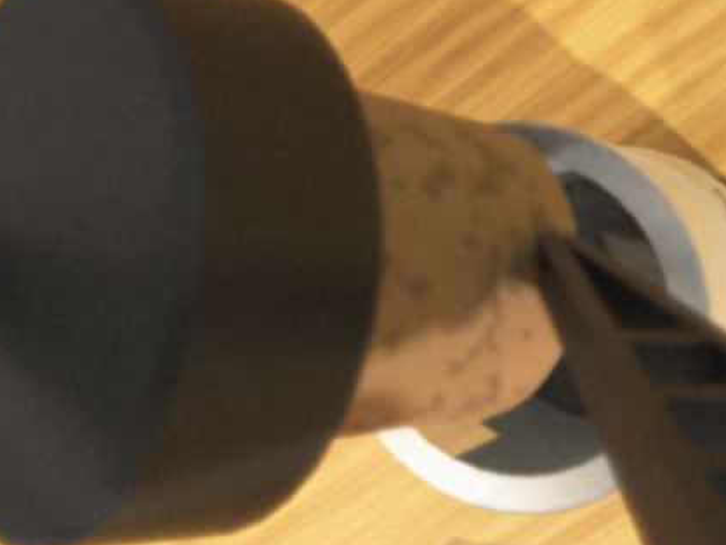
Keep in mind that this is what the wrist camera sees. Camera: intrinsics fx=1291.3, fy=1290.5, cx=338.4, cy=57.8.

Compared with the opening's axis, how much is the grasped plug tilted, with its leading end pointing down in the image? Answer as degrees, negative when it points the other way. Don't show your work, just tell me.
6
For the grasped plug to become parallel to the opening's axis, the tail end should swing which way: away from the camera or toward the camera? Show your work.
If it were straight, the grasped plug would be seen about 17° from end-on
It's seen about 44° from end-on
Its tail end leans 44 - 17 = 27° away from the camera, so its leading end points toward the camera
Final answer: toward
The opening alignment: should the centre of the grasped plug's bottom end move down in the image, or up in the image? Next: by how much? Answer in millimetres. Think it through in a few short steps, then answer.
Leading end at (465, 267), opening at (510, 314)
Gap along the axis ≈ 7.2 mm
Pushed straight in, it lands at (488, 266)
Its miss has a component of 49.4 px up in the image
Scale that way ≈ 11.1 px/mm
Offset = 49.4 / 11.1 = 4.5 mm
Final answer: 4.5 mm down
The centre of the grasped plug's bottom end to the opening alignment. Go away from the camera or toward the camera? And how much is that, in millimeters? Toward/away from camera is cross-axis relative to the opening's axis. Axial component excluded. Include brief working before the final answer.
Leading end at (465, 267), opening at (510, 314)
Gap along the axis ≈ 7.2 mm
Pushed straight in, it lands at (488, 266)
Its miss has a component of 15.7 px away from the camera
Scale that way ≈ 10.55 px/mm
Offset = 15.7 / 10.55 = 1.5 mm
Final answer: 1.5 mm toward
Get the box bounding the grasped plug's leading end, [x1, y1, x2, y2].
[369, 123, 579, 417]
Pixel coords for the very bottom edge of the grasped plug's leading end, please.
(473, 418)
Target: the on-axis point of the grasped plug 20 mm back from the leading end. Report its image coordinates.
(285, 256)
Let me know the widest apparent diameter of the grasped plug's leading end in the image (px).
294
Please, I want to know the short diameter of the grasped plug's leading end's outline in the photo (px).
209
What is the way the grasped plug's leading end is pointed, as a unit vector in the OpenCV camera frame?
[0.76, 0.15, 0.63]
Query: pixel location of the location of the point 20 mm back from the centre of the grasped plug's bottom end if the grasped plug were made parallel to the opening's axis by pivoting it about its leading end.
(384, 271)
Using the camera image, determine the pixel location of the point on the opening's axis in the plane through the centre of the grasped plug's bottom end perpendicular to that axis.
(488, 317)
